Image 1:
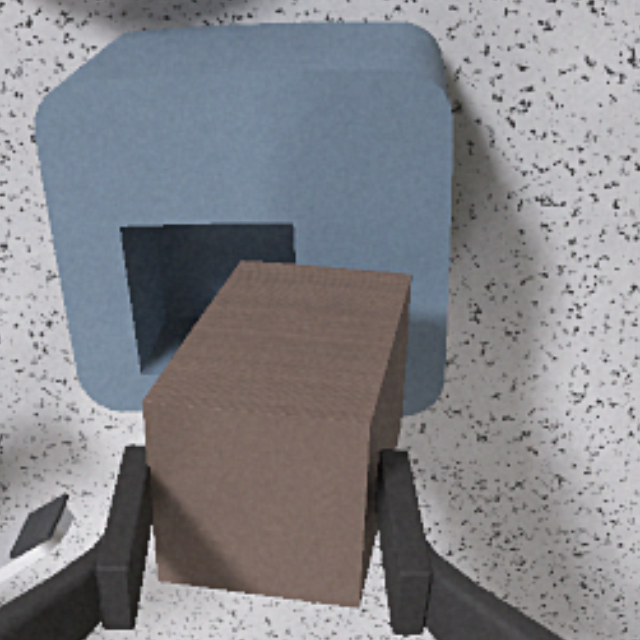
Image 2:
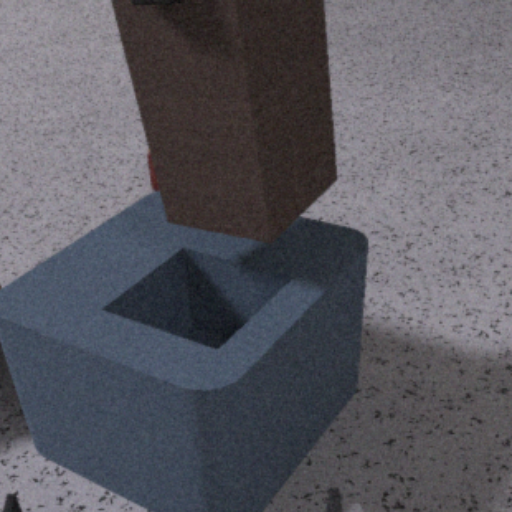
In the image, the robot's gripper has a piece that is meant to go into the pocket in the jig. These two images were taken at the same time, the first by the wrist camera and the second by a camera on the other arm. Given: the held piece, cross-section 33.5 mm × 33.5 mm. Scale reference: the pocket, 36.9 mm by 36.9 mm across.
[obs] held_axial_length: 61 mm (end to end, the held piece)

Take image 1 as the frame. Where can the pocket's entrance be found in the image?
(212,302)

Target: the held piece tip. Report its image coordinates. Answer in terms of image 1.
(324,344)

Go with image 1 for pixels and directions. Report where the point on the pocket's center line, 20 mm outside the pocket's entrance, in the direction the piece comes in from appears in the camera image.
(196,346)

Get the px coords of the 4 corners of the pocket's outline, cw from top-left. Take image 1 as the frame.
(119,226), (293,222), (301,375), (141,374)

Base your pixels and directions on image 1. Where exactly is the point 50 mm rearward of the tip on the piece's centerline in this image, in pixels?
(270,472)

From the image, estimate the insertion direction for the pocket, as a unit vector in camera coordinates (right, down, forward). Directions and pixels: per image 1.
[0.13, -0.66, 0.74]

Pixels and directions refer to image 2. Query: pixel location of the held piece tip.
(252,201)

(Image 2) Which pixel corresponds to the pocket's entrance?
(198,293)

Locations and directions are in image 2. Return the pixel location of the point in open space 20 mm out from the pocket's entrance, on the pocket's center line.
(192,224)

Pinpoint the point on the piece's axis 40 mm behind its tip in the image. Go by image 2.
(227,46)

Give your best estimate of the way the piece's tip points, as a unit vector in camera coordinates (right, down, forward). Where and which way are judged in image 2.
[0.19, 0.73, 0.66]

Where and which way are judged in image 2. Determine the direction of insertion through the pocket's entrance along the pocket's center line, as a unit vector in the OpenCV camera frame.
[0.08, 0.76, 0.64]

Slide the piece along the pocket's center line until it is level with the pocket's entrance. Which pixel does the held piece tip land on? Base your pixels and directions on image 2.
(254,252)

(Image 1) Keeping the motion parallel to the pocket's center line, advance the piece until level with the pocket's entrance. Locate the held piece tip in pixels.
(329,309)

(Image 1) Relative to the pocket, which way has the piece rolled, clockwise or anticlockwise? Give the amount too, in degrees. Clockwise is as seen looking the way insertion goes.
clockwise, 2°

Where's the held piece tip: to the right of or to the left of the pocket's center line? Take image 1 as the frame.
right

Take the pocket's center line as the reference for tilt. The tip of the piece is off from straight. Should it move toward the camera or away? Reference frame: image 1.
toward

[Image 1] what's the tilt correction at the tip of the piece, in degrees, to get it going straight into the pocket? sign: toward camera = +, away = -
+3°

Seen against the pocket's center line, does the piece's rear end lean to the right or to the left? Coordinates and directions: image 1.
left

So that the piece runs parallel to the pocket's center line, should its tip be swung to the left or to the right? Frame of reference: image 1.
left

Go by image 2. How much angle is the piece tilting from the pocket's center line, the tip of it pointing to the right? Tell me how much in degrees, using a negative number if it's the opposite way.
+7
